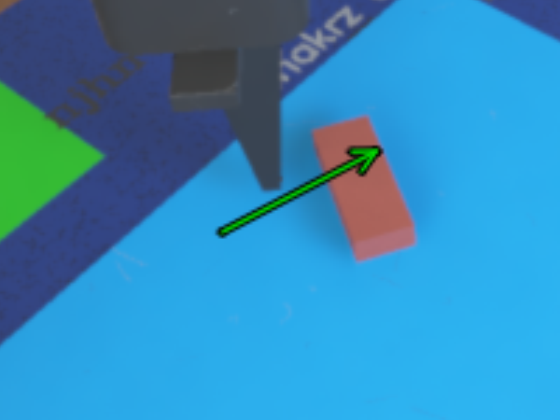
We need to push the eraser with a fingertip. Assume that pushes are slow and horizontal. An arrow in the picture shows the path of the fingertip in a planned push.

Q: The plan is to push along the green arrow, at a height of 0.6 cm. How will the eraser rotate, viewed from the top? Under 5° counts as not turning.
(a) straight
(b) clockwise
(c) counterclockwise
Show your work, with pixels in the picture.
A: The push goes from (221, 232) to (376, 151).
In the picture, it goes mostly right.
The center of mass is at (362, 186).
The push's line passes above the center of mass.
Pushing right, above the center of mass, turns it clockwise.
Answer: b
